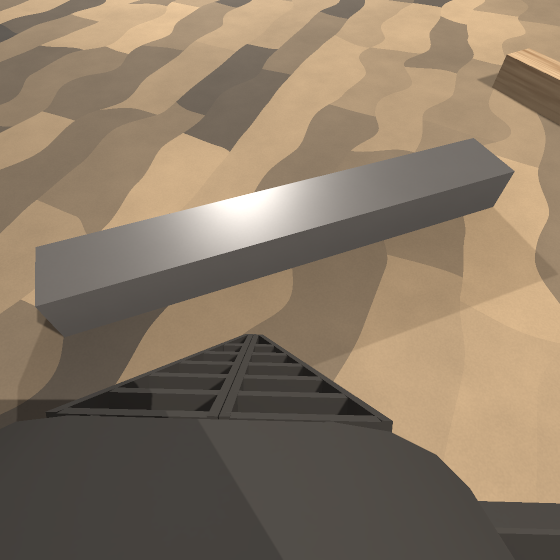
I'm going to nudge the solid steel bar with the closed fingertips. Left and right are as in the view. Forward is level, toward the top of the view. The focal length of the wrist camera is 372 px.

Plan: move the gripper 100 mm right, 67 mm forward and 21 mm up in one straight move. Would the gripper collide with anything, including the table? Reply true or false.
false

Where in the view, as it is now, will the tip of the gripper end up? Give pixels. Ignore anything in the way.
[502, 181]
